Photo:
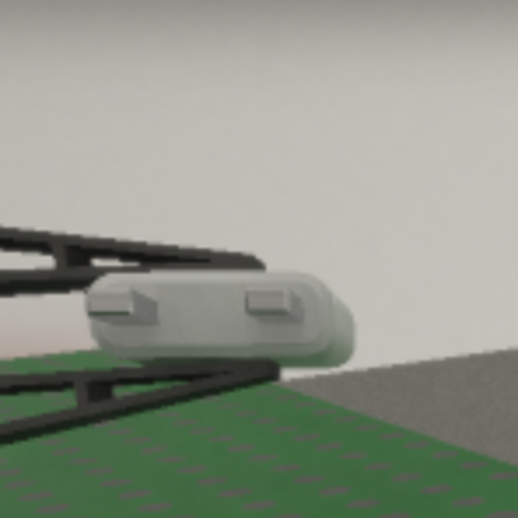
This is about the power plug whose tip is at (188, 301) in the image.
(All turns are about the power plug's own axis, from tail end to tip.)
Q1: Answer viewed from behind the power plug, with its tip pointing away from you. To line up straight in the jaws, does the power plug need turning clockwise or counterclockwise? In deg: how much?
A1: Clockwise, 3 degrees

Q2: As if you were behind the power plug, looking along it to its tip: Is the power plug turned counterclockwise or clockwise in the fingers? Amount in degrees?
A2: Counterclockwise, 3 degrees

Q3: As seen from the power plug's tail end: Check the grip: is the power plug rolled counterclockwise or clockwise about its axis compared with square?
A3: Counterclockwise
